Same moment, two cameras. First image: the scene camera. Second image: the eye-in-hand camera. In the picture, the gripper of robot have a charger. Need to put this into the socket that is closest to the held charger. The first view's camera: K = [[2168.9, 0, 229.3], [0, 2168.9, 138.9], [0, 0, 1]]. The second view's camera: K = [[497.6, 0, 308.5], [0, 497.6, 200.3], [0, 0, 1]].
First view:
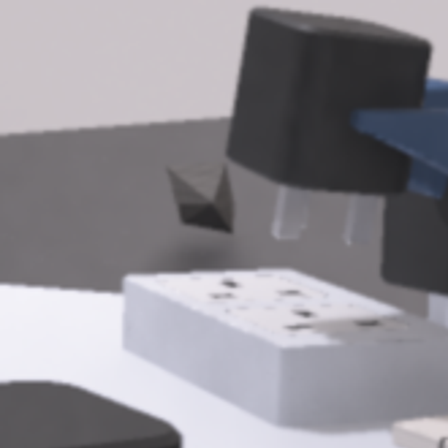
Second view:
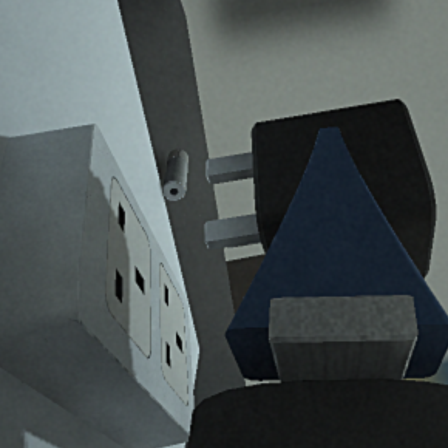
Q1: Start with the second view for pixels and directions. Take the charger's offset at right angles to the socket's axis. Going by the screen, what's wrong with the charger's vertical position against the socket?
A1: It's high

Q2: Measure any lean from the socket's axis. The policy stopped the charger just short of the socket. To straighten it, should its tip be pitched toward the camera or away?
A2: Its tip should be pitched toward the camera.
